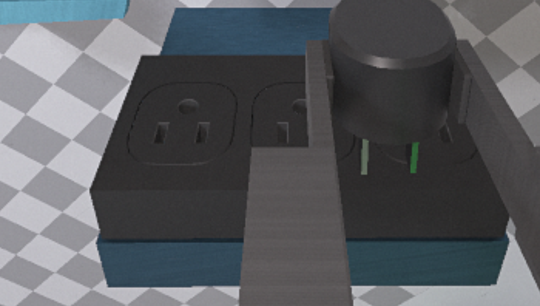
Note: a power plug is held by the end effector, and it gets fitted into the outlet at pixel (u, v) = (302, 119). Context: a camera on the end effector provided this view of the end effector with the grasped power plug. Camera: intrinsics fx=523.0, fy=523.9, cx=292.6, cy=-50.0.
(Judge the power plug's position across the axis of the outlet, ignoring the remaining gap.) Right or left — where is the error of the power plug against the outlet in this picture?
Right
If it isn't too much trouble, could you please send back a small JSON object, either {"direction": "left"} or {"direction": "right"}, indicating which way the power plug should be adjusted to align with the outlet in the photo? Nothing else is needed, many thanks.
{"direction": "left"}
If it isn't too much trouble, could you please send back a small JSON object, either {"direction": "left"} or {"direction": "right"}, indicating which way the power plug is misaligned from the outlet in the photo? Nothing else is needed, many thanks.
{"direction": "right"}
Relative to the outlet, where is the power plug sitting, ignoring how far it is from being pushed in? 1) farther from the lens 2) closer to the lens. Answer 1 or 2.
2
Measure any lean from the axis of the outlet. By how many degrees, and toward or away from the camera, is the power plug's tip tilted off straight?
2 degrees, toward the camera.
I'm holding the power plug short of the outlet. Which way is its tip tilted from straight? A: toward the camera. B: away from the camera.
A
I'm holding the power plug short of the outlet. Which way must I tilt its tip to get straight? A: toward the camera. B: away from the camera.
B
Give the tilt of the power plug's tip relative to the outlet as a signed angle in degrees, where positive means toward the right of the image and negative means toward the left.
+2°
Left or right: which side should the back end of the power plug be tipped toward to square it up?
Right
